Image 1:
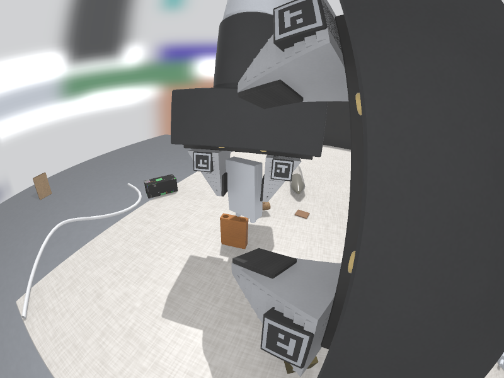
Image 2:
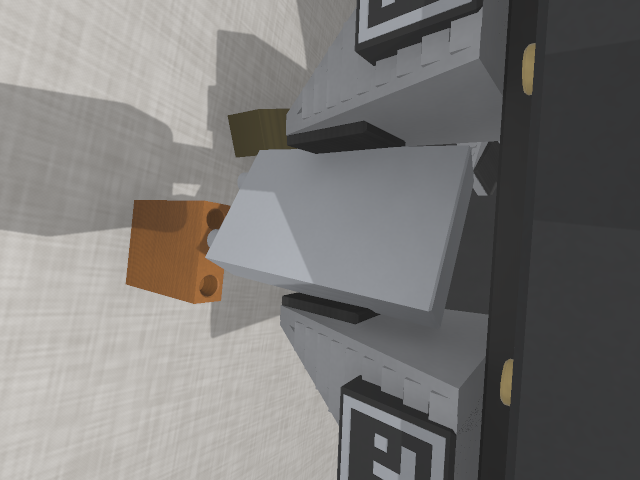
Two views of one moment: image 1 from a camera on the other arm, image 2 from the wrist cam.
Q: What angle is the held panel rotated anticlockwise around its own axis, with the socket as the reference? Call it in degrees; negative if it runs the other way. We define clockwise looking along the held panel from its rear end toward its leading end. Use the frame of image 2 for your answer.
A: -24
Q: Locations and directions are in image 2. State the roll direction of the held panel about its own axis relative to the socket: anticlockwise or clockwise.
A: Clockwise
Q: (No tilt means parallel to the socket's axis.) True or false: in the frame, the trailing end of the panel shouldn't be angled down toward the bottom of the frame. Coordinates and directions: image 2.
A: True
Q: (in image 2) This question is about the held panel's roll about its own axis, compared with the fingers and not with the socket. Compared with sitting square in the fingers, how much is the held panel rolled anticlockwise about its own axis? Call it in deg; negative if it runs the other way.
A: -29
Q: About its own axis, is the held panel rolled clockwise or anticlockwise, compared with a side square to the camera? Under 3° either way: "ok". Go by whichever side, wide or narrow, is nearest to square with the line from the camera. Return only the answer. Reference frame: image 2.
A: Clockwise
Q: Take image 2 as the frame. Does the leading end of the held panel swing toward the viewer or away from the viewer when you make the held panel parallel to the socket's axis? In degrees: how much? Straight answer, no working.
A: Away, 1°
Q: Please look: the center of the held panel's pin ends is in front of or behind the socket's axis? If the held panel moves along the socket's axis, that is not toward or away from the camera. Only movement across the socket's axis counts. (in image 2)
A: Behind
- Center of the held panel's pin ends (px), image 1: (245, 218)
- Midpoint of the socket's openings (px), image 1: (234, 217)
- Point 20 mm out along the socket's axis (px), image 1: (234, 201)
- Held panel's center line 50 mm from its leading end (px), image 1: (243, 173)
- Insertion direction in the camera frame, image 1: [-0.04, 0.90, 0.43]
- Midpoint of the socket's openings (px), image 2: (213, 252)
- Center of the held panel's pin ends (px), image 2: (229, 209)
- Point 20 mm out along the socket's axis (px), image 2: (264, 259)
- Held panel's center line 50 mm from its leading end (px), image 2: (395, 229)
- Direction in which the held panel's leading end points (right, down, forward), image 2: [-0.83, -0.13, 0.54]
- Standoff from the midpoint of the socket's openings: 3.0 mm
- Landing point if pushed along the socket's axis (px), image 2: (221, 209)
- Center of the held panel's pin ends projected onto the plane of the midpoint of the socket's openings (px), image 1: (245, 220)
